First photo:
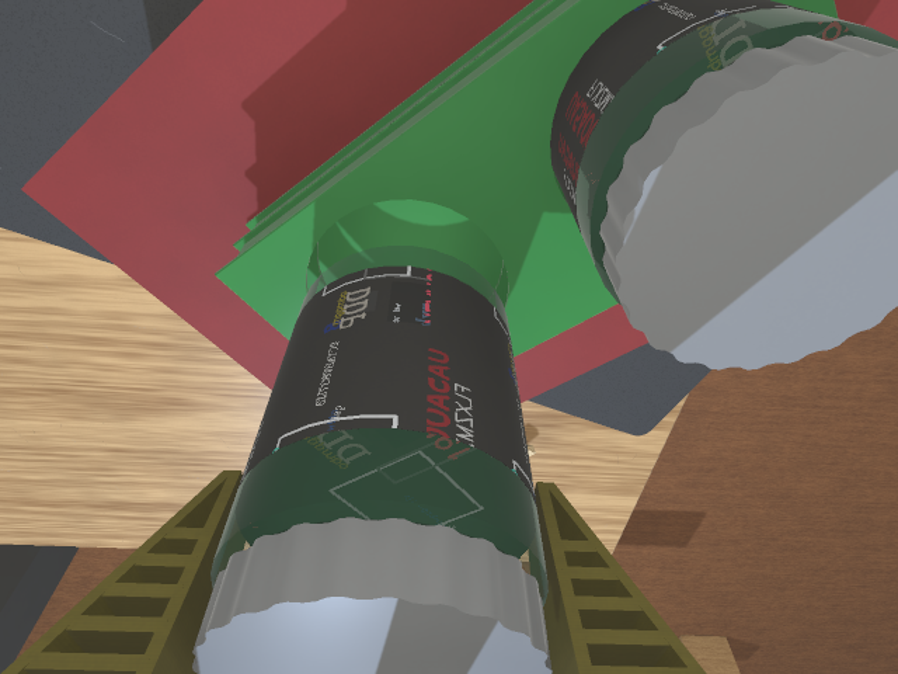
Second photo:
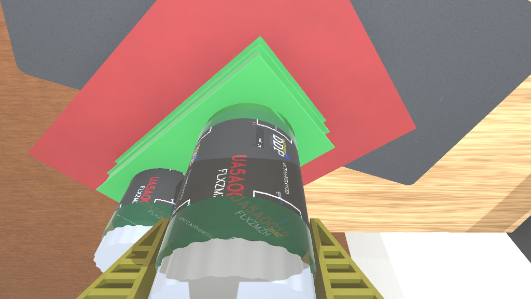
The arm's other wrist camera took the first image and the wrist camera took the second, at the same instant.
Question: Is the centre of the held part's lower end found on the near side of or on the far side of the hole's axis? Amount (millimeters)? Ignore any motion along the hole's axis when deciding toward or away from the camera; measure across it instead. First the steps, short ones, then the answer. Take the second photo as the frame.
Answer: The second photo: leading end at [247, 150], hole at [249, 144]
The first photo: leading end at [404, 332], hole at [407, 294]
Let g be the gap along the axis, d the offset away from the second photo's camera, and s the offset to the right in the second photo
s ≈ -0.5 mm
In the second photo it looks 4.0 mm out along the axis: 0.62 g + 0.78 d = 4.0
In the first photo it looks 11.7 mm out along the axis: 0.56 g - 0.83 d - 0.04 s = 11.7
Solving: g = 13.1 mm, d = -5.3 mm
Answer: near side, 5.3 mm

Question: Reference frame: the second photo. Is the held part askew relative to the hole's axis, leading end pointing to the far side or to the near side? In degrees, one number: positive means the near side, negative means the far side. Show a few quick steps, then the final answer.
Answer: If it were straight, the held part would be seen about 40° from end-on
It's seen about 39° from end-on
Its tail end leans 40 - 39 = 1° to the near side, so its leading end points to the far side
Answer: -1
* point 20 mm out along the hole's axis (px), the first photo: [404, 333]
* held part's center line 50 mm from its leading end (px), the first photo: [393, 466]
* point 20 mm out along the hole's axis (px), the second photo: [247, 163]
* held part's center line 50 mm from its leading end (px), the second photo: [242, 214]
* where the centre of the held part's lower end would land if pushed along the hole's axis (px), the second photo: [248, 137]
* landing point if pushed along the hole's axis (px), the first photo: [407, 308]
